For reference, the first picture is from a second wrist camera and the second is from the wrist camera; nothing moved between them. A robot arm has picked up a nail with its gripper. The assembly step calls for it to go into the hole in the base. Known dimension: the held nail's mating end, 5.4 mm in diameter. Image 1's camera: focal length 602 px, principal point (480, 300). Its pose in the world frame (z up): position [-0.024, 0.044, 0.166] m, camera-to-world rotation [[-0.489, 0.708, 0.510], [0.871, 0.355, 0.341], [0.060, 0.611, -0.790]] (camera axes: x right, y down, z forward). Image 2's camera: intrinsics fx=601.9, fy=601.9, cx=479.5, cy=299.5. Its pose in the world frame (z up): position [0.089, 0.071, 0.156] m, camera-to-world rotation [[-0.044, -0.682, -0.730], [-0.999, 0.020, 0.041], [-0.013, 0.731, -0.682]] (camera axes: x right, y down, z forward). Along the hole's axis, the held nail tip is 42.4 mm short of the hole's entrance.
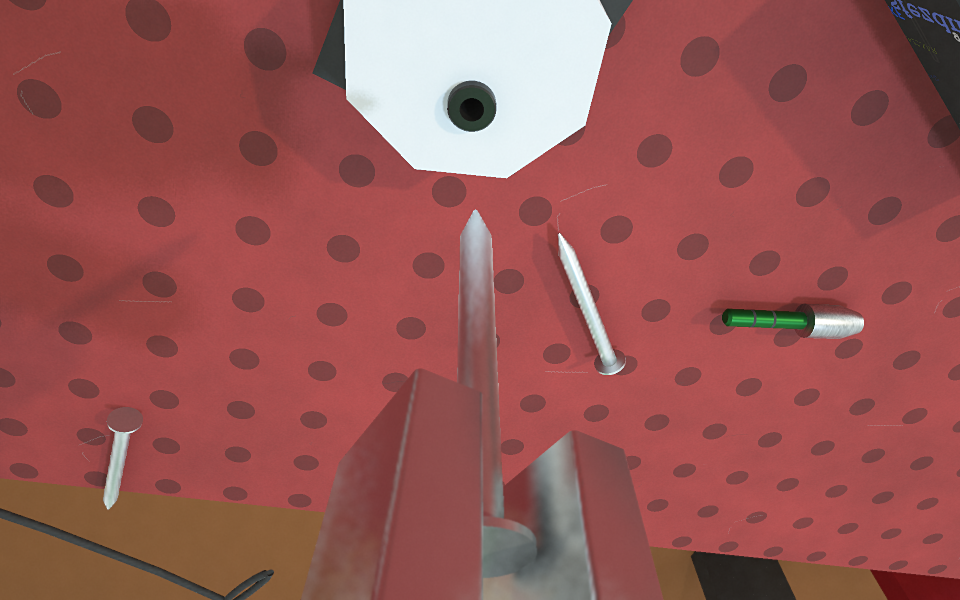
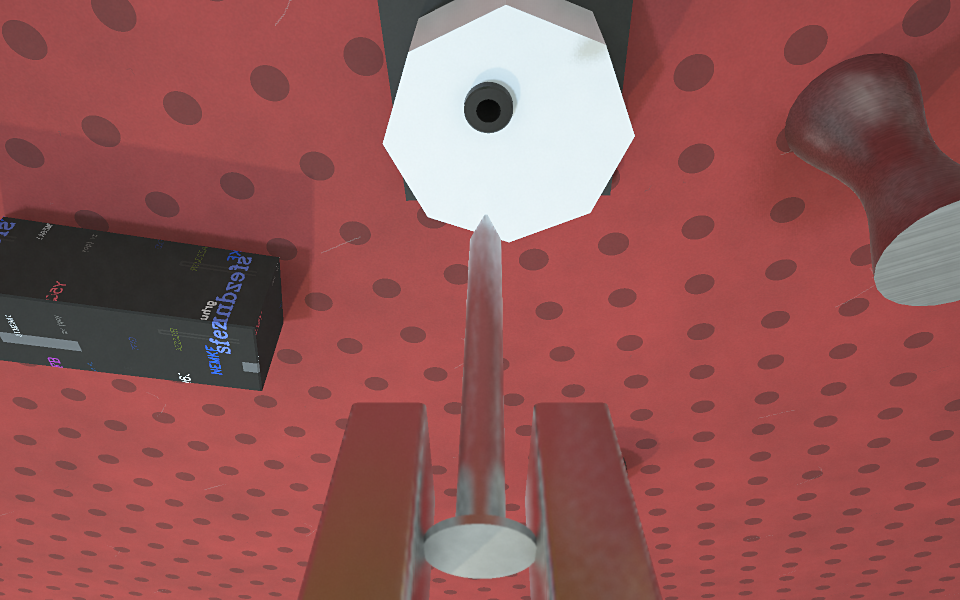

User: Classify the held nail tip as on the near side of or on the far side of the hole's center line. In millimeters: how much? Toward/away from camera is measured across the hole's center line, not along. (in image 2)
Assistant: far side, 1 mm

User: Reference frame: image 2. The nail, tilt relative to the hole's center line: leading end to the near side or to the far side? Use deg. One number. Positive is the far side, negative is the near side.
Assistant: 0

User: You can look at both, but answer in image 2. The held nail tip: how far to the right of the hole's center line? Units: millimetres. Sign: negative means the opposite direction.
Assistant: 0

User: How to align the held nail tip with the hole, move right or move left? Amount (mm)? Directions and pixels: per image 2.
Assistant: 0 mm
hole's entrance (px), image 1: (471, 109)
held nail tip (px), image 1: (475, 211)
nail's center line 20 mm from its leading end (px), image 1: (476, 285)
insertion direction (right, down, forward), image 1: [-0.01, -0.68, 0.74]
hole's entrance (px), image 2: (488, 111)
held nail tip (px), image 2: (486, 216)
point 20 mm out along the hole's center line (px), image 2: (487, 152)
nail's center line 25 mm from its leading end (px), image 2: (484, 309)
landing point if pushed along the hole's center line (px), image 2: (487, 114)
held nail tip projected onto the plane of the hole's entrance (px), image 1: (474, 107)

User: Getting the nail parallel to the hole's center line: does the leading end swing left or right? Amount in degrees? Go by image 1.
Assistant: 0 degrees

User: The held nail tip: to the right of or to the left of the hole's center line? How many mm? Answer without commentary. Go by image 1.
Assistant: right, 1 mm

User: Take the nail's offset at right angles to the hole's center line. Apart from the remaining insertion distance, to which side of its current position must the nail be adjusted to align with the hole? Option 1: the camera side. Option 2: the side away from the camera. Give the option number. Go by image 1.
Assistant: 2

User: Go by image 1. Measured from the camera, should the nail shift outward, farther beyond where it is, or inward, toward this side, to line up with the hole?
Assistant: Outward
